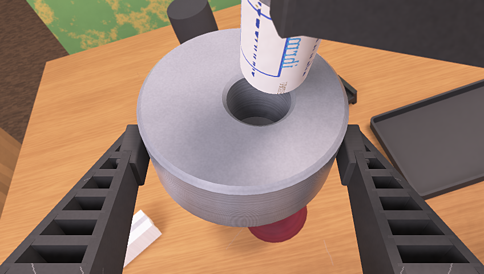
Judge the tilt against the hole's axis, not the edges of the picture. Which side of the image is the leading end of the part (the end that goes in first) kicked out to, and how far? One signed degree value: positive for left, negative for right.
2.6°
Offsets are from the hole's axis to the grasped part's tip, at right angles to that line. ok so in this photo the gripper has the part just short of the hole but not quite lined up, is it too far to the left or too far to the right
too far to the right
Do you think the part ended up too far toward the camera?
No
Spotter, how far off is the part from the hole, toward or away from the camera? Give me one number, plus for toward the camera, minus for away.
-2 mm
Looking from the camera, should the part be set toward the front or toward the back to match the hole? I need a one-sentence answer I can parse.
It should be set toward the front.
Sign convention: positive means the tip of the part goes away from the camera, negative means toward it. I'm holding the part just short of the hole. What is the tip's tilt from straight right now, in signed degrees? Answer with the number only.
17.3
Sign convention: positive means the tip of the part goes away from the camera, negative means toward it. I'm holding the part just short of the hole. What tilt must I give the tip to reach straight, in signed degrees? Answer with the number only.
-17.3
